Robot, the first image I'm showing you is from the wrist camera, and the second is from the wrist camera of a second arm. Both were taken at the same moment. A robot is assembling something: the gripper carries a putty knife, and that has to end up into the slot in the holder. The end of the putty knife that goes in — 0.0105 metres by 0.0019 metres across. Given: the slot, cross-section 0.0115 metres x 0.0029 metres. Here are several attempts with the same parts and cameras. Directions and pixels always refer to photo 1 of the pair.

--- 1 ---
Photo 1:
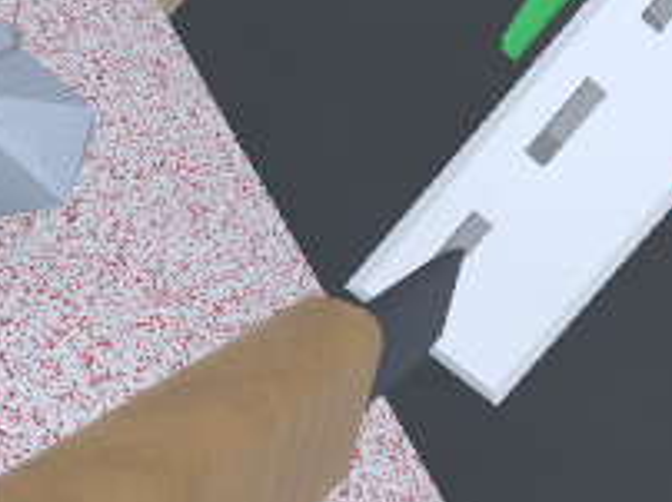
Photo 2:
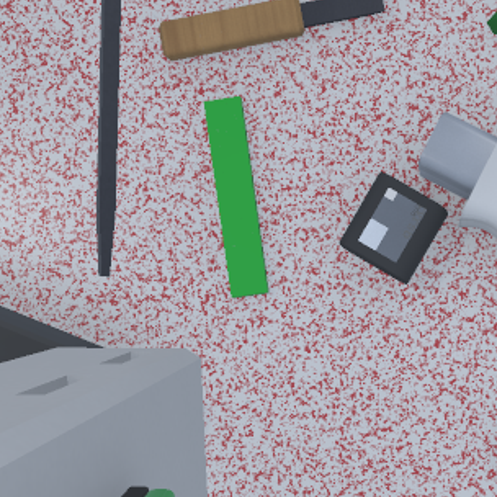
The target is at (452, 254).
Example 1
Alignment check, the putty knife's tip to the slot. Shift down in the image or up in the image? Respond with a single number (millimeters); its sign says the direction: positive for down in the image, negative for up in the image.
-2.0
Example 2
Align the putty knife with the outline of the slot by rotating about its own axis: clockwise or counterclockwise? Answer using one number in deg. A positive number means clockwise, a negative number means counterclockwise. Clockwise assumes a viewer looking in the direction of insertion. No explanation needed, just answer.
24
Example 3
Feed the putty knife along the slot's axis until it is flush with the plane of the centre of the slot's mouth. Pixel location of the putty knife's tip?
(466, 270)

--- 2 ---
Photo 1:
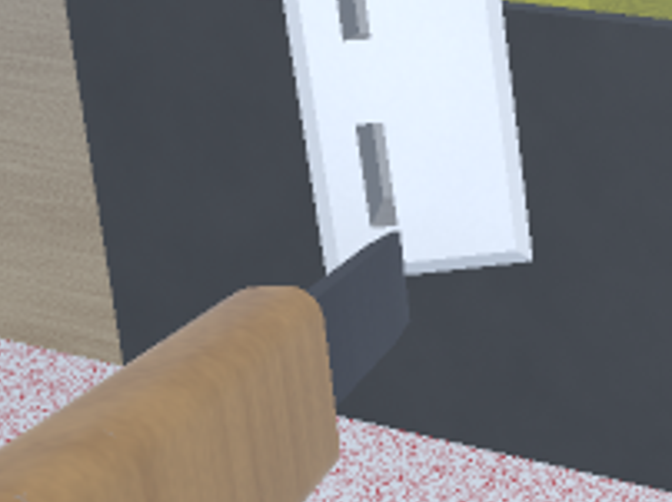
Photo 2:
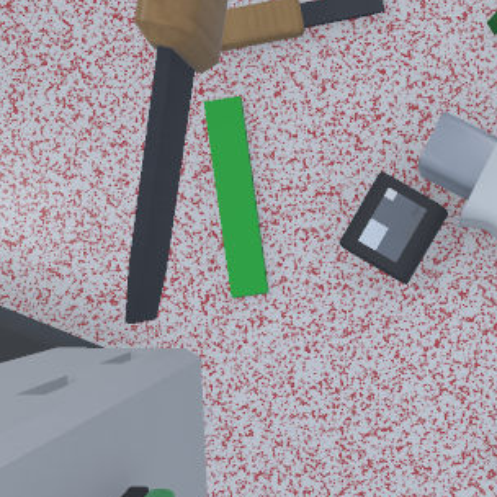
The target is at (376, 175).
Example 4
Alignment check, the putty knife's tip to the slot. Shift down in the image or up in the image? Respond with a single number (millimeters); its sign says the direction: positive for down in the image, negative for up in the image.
-10.6
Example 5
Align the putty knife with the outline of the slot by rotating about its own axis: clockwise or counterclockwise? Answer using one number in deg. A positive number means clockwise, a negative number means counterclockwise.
-2
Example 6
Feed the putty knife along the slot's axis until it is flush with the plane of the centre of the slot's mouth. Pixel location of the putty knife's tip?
(402, 269)

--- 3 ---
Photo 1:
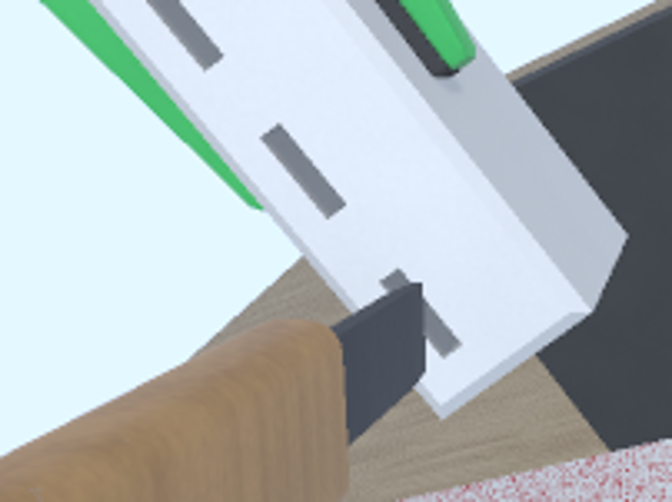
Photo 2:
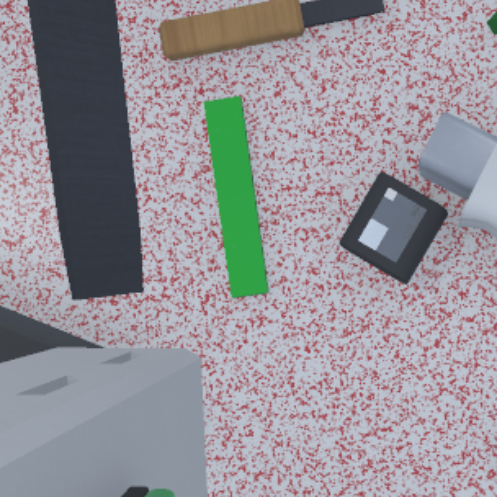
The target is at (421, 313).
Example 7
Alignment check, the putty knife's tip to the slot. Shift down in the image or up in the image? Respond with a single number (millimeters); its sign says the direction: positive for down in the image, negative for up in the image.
0.6
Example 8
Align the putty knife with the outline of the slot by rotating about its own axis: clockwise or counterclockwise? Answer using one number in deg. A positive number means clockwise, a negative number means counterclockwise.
-36
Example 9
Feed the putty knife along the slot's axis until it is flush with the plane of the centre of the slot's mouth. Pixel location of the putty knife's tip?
(436, 308)
